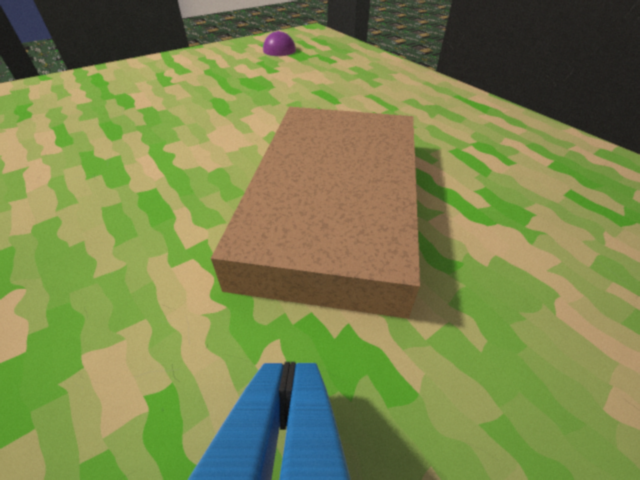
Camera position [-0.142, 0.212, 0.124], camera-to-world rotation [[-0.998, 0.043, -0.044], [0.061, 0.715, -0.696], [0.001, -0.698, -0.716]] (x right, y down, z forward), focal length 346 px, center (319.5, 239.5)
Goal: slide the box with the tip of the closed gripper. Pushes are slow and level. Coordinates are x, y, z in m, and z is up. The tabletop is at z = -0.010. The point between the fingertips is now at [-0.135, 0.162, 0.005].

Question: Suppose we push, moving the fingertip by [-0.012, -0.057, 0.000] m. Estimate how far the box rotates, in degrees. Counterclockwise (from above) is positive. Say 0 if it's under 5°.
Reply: 0

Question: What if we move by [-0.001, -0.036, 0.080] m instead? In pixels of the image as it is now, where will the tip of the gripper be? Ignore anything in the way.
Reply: [276, 109]

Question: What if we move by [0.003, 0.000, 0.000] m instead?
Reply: [283, 379]

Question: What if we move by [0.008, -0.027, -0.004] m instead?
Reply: [270, 318]

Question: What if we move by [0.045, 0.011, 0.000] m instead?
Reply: [150, 420]

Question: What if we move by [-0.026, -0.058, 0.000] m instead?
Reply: [346, 251]
